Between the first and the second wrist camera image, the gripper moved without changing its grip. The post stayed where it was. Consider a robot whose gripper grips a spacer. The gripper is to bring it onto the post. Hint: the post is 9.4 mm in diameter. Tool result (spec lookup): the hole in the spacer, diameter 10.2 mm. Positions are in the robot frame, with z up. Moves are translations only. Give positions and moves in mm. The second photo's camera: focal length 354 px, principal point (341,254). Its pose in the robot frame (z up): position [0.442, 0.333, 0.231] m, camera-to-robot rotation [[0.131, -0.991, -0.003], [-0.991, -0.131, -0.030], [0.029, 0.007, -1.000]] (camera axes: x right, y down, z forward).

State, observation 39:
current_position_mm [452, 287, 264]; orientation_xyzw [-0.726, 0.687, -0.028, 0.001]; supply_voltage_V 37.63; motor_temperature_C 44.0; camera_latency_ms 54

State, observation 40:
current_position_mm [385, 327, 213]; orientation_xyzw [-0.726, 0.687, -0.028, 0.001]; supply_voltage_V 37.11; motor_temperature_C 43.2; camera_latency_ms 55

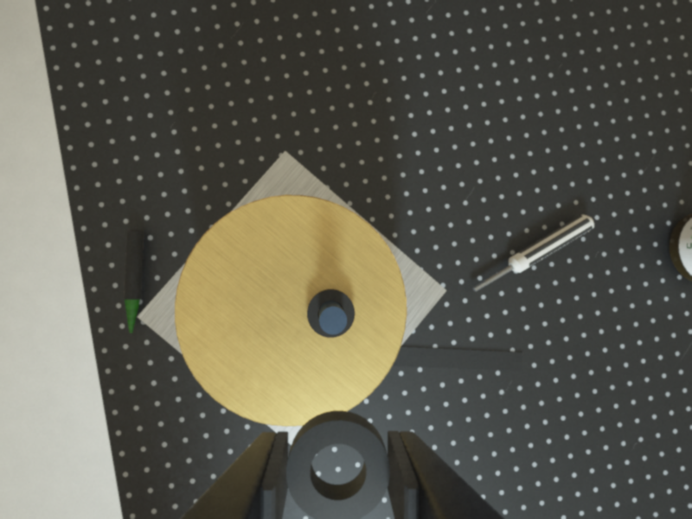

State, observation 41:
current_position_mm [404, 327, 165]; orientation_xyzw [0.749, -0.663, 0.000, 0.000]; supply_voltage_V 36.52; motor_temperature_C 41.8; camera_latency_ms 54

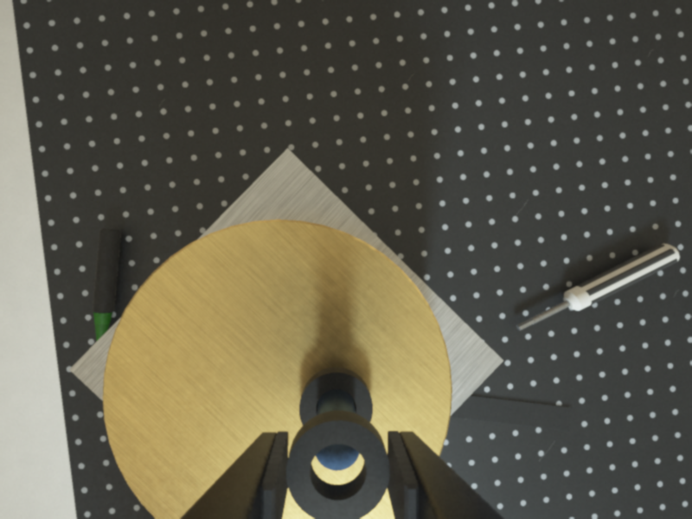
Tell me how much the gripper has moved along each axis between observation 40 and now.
[19, 0, -48]
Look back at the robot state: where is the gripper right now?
[404, 327, 165]
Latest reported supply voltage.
36.52 V
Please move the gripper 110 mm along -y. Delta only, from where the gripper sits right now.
[0, -110, 0]
